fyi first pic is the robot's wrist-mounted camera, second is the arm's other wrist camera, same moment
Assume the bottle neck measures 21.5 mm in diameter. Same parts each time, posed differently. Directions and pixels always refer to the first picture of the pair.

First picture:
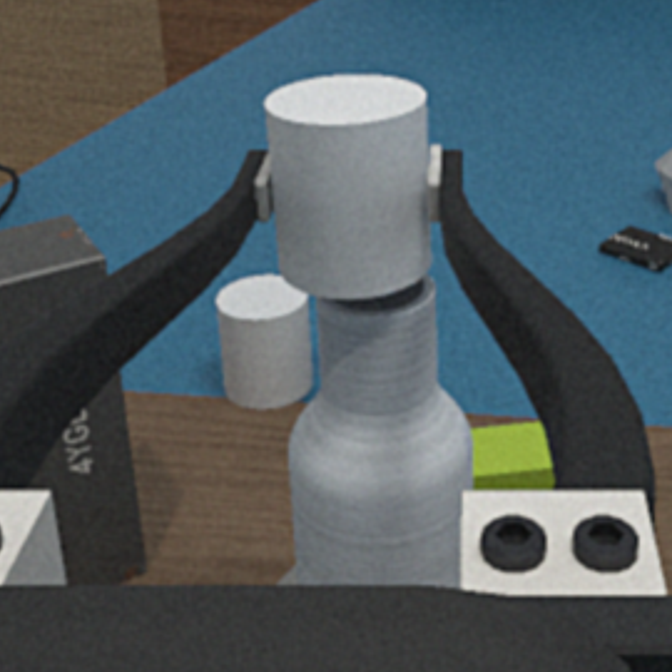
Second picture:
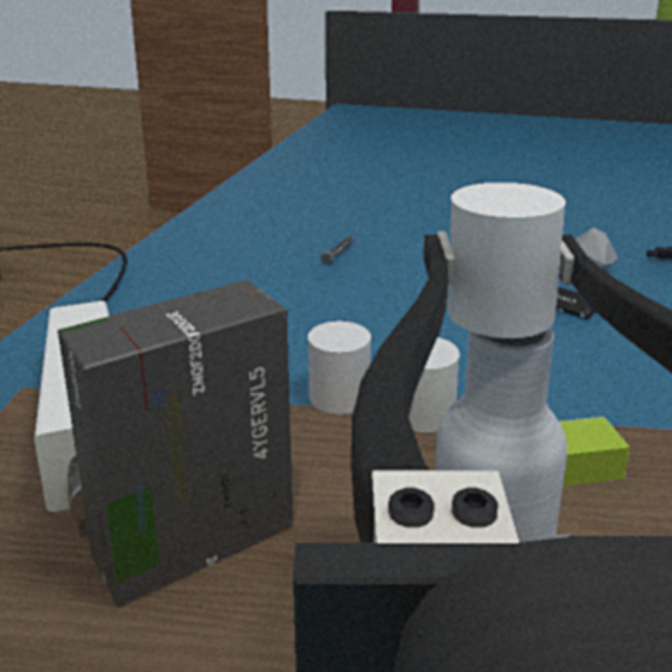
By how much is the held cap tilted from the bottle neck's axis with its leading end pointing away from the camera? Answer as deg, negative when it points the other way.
-1
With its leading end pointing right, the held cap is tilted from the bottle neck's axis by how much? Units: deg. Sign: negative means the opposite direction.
+1
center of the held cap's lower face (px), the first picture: (355, 264)
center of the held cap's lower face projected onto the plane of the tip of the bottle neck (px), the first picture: (356, 289)

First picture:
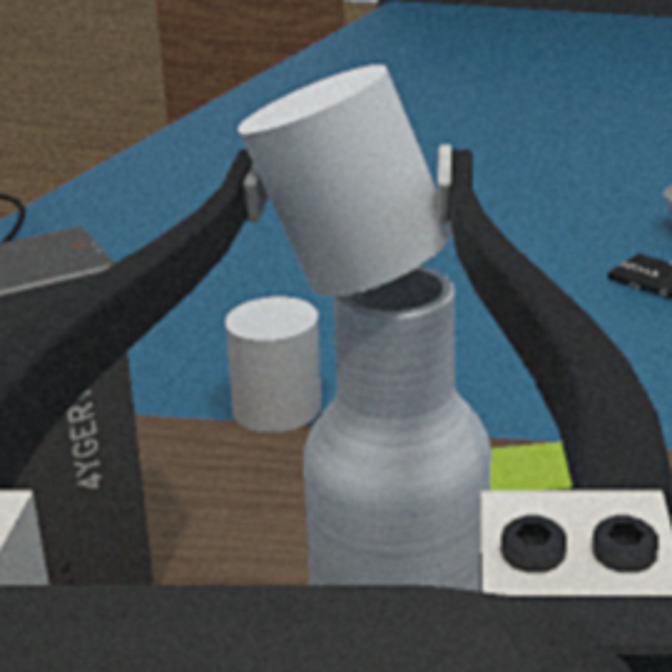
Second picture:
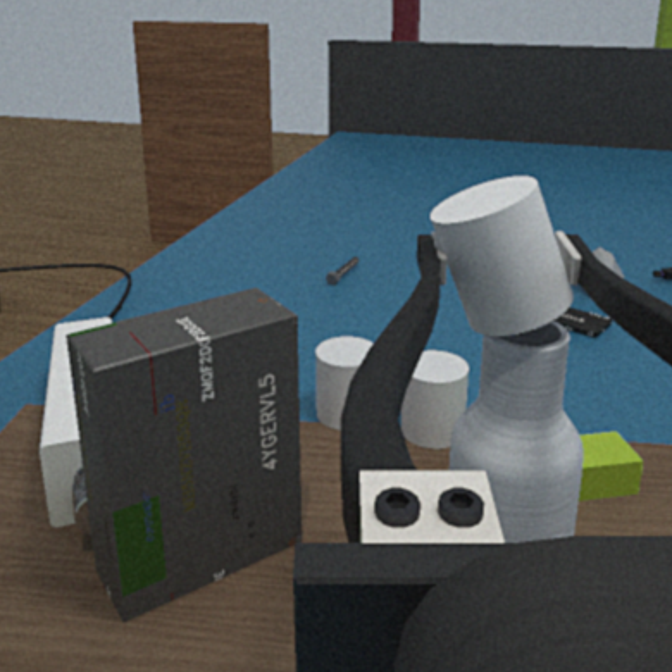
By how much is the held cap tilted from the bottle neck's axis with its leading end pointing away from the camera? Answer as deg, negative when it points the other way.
-4
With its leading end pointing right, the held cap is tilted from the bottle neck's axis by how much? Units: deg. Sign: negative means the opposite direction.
+21
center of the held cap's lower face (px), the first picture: (382, 257)
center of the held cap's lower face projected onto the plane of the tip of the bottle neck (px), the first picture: (382, 288)

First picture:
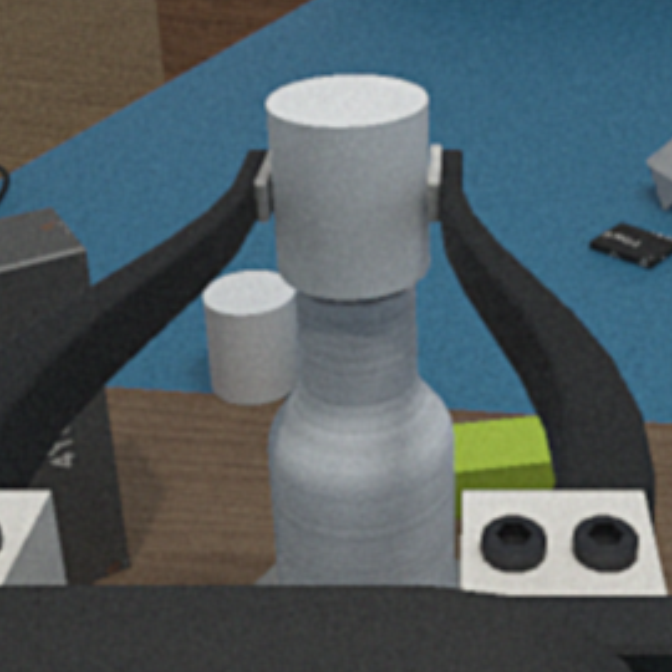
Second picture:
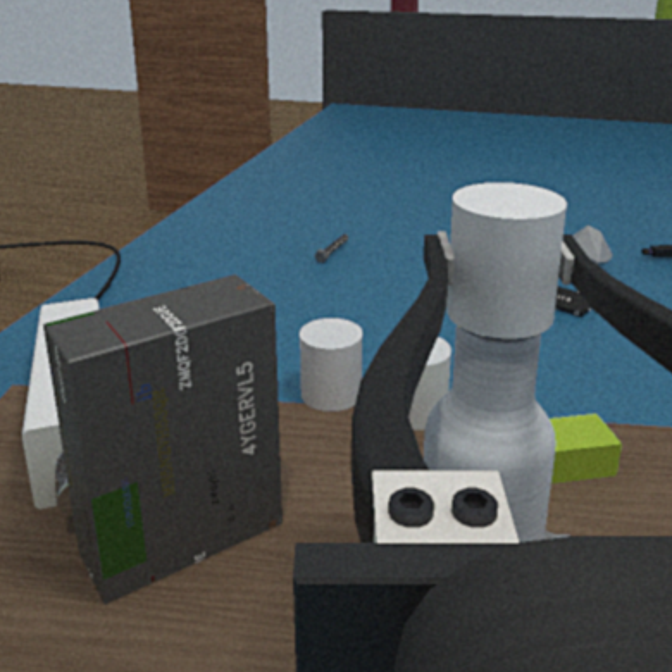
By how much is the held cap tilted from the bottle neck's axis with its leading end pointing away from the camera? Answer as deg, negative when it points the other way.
0
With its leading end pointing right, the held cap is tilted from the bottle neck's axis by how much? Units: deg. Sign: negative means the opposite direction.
0
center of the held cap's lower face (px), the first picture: (354, 264)
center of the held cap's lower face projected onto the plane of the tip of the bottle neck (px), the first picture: (355, 277)

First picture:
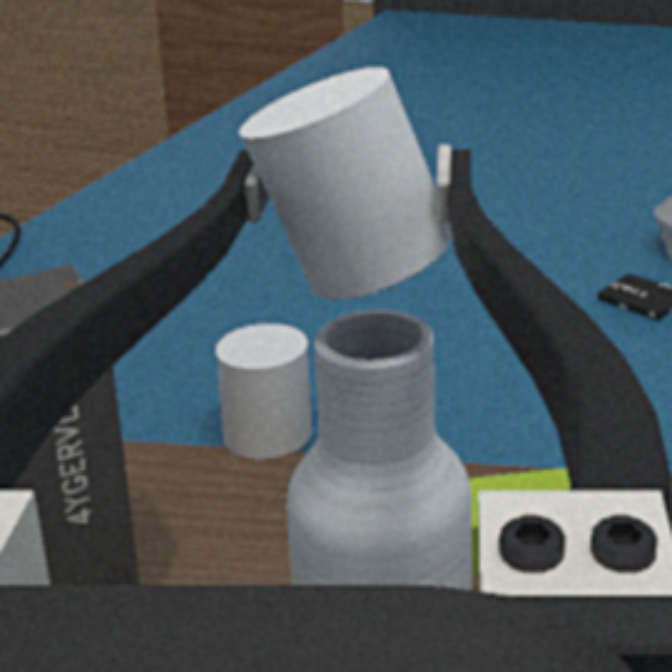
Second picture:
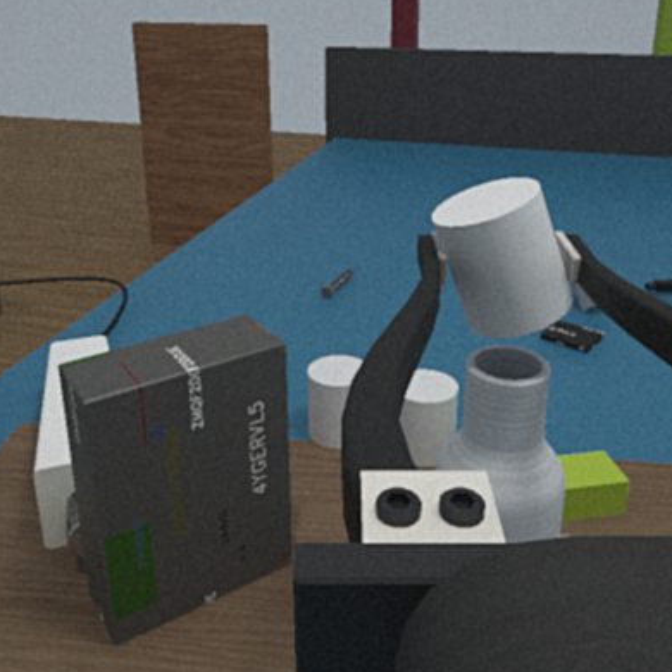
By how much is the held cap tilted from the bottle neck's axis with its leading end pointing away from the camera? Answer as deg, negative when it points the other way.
-2
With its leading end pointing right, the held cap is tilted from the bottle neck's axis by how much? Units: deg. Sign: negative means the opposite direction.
+20
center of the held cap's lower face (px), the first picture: (382, 259)
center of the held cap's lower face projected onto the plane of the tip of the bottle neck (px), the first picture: (384, 336)
